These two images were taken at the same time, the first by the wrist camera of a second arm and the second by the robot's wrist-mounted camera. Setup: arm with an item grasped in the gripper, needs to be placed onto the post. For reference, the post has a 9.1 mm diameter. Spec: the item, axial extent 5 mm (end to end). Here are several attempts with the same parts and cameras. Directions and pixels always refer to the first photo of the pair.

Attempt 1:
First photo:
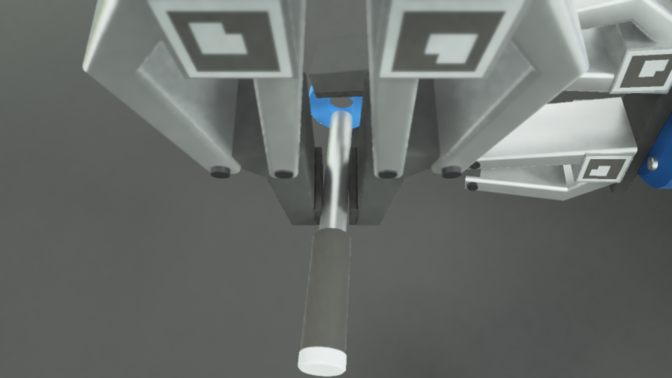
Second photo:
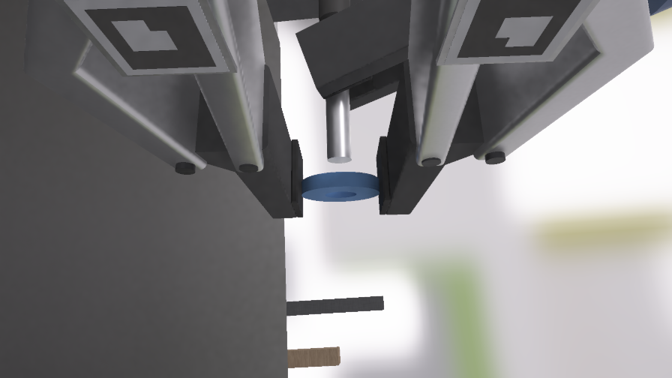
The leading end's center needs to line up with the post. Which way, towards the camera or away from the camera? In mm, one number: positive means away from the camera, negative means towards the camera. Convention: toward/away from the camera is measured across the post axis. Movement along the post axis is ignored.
-0.1
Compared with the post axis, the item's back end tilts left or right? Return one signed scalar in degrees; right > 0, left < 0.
0
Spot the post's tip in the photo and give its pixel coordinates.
[341, 118]
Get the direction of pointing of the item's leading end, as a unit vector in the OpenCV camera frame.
[-0.06, 0.79, -0.60]

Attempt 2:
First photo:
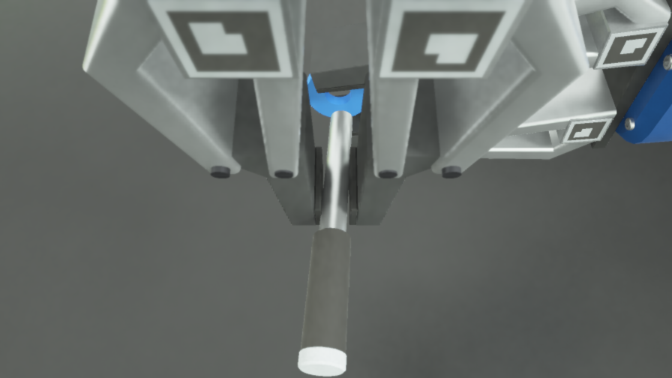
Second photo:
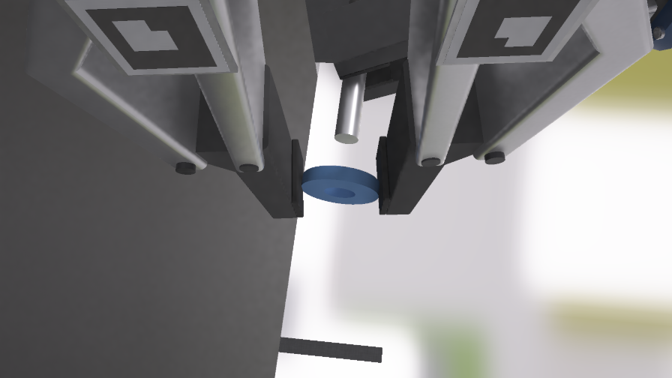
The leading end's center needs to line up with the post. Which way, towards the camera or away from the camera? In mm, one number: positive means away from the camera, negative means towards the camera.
-0.5
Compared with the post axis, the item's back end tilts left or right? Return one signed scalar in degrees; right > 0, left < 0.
0
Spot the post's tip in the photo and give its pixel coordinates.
[341, 118]
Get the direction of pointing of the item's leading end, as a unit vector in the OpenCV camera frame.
[-0.06, 0.79, -0.60]
